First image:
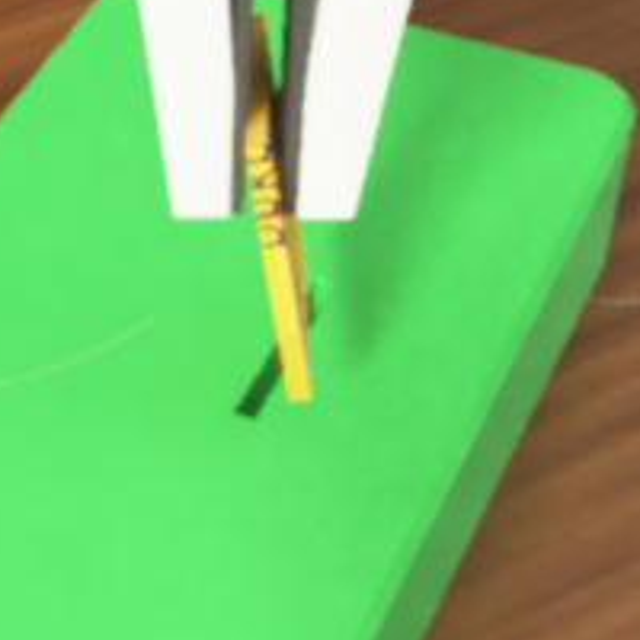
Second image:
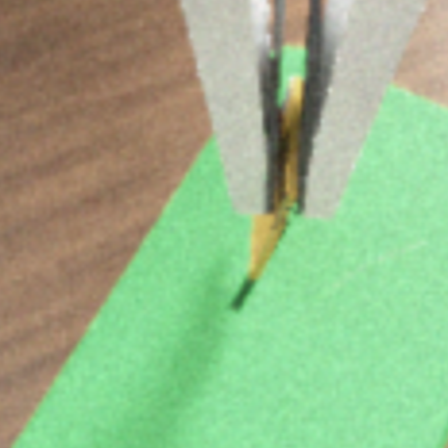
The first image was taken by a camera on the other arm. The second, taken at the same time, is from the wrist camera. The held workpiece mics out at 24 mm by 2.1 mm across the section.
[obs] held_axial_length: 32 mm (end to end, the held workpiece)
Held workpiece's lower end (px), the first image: (298, 328)
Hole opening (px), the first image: (285, 346)
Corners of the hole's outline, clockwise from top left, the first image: (315, 278), (335, 284), (254, 419), (233, 412)
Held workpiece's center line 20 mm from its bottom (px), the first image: (272, 176)
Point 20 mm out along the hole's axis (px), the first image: (294, 205)
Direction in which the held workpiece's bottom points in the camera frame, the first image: [0.20, 0.68, 0.71]
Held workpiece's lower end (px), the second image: (257, 226)
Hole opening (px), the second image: (260, 263)
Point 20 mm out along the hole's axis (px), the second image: (262, 207)
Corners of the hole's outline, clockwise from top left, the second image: (280, 216), (291, 221), (239, 312), (227, 307)
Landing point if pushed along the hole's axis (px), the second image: (256, 244)
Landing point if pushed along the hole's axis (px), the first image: (294, 374)

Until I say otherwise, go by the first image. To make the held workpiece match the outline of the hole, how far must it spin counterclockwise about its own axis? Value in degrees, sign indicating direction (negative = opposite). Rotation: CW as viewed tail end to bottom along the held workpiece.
-23

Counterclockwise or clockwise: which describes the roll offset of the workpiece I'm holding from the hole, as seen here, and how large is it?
Counterclockwise, 23°.

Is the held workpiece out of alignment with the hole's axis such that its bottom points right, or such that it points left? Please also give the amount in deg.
11 degrees right

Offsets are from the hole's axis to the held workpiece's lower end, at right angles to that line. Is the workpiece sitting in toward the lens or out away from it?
in

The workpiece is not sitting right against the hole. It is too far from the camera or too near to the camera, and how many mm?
Too near to the camera, by 4.5 mm.

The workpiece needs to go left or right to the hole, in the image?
Left

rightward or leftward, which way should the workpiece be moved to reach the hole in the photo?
leftward
